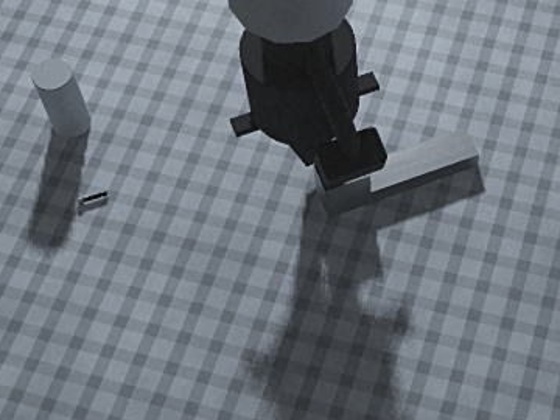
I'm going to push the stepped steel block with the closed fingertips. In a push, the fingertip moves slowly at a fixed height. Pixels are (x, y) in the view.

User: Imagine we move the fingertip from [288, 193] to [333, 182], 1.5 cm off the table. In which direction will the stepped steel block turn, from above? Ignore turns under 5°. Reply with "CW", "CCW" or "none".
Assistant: none

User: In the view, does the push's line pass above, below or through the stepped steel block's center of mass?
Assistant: Through it

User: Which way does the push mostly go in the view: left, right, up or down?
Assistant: right
